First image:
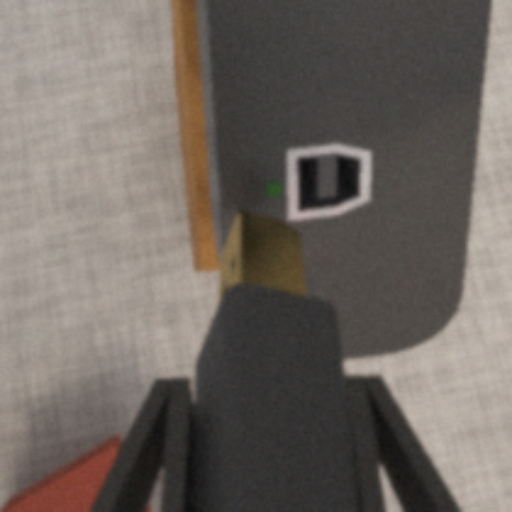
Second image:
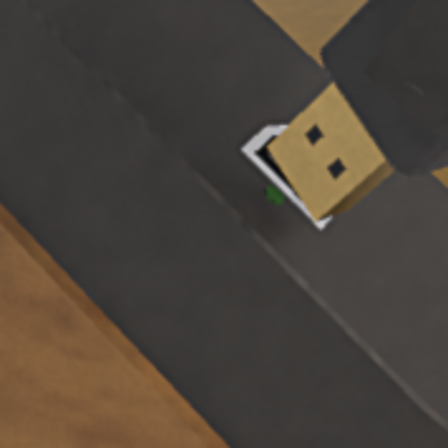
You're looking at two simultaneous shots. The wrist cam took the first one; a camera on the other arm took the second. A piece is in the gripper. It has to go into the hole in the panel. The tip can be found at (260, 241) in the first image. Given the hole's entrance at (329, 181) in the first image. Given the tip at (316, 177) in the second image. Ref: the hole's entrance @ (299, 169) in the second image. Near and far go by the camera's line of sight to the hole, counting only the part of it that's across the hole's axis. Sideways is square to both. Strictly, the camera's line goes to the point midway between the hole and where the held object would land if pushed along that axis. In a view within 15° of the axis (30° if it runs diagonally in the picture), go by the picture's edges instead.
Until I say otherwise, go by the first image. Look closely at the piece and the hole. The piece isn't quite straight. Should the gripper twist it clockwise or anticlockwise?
anticlockwise
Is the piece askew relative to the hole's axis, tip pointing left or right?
right
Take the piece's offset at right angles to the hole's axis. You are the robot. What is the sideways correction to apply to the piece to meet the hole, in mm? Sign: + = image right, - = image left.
+9.3 mm
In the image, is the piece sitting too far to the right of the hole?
No
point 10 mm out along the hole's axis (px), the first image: (350, 244)
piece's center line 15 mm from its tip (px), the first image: (265, 362)
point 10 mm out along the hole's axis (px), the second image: (363, 108)
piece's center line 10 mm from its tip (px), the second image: (381, 117)
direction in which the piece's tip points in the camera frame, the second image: [-0.41, 0.62, 0.67]
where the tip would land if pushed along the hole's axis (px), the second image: (272, 218)
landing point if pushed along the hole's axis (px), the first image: (252, 199)
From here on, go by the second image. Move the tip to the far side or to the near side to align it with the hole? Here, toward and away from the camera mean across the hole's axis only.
far side
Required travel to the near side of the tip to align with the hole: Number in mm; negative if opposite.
-9.2
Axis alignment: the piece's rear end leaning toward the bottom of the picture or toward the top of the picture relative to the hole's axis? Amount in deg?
1° down
